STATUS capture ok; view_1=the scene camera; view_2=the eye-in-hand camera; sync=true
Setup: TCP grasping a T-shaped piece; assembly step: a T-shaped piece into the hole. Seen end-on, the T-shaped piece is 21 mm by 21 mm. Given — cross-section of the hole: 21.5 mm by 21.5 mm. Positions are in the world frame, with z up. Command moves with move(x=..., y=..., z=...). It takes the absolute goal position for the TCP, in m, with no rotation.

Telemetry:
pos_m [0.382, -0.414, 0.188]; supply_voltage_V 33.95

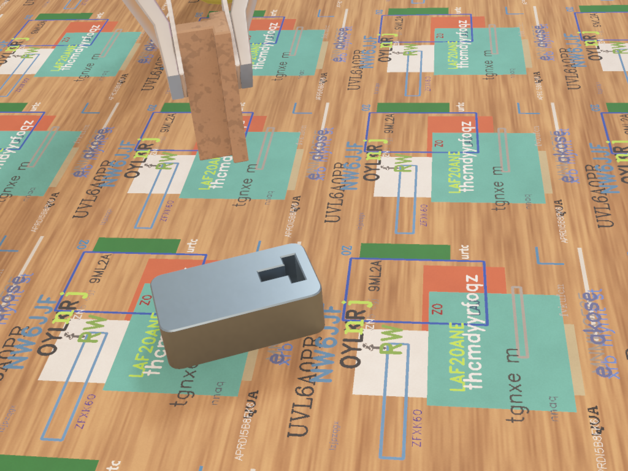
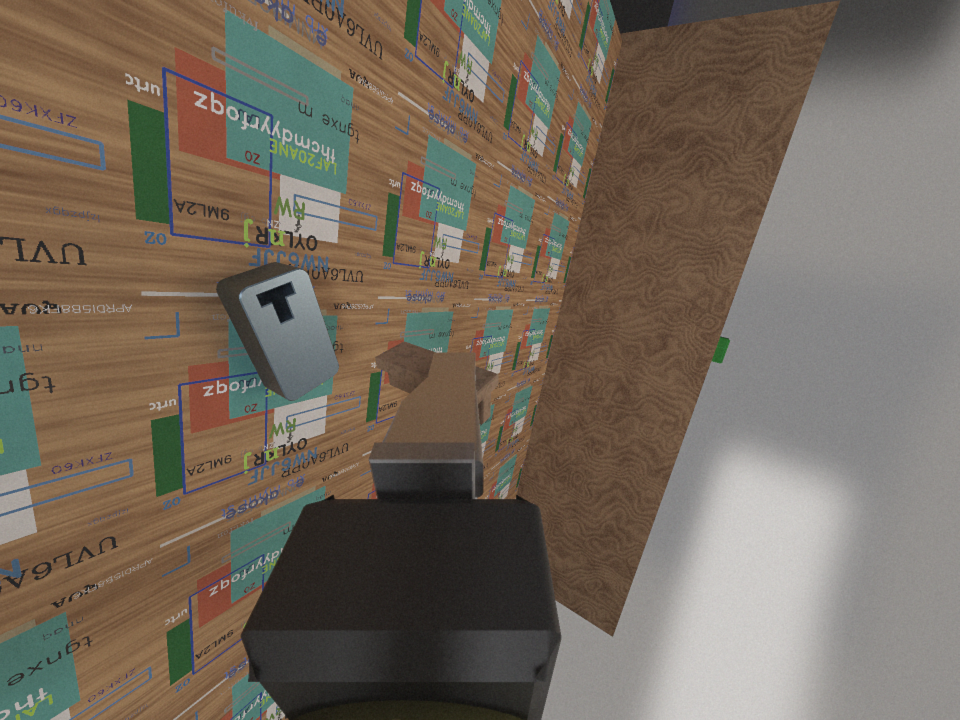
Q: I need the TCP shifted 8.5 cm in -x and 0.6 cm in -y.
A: move(x=0.297, y=-0.420, z=0.188)
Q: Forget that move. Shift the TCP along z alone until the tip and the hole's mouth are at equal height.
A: move(x=0.382, y=-0.414, z=0.106)
